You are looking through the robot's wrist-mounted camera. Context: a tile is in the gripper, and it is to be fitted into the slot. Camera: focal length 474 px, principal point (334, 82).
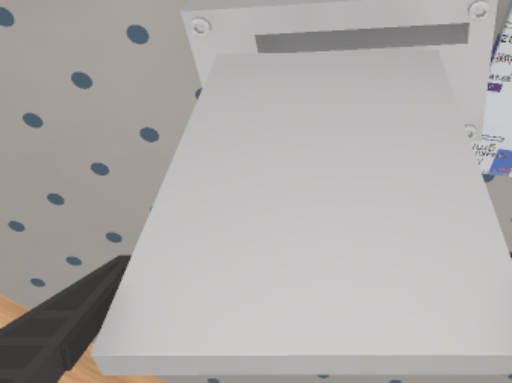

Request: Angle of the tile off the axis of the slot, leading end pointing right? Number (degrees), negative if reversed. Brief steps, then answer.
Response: Leading end at (327, 60)
50 mm back along its center line: (323, 176)
If it were straight, that would be at (316, 176)
The difference has a component of 6.4 px right
At about 4.45 px/mm, that's 6.4 / 4.45 = 1.4 mm
Its tail end leans asin(1.4 / 50) = 2° that way, so its leading end points left
Final answer: -2

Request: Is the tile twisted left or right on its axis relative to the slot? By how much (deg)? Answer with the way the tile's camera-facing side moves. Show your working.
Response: Across its leading end, its midline runs from (218, 62) to (437, 58)
Matched to the slot, that would run from (220, 67) to (437, 53)
So it's rolled about 3° right
Final answer: Right, 3°

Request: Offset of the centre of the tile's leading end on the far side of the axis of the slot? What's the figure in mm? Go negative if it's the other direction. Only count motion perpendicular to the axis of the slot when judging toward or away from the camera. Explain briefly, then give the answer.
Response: Leading end at (327, 60), slot at (360, 39)
Gap along the axis ≈ 10.7 mm
Pushed straight in, it lands at (329, 43)
Its miss has a component of 5.7 px to the far side
Scale that way ≈ 2.66 px/mm
Offset = 5.7 / 2.66 = 2.1 mm
Final answer: 2.1
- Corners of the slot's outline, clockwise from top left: (254, 35), (469, 22), (467, 43), (258, 54)
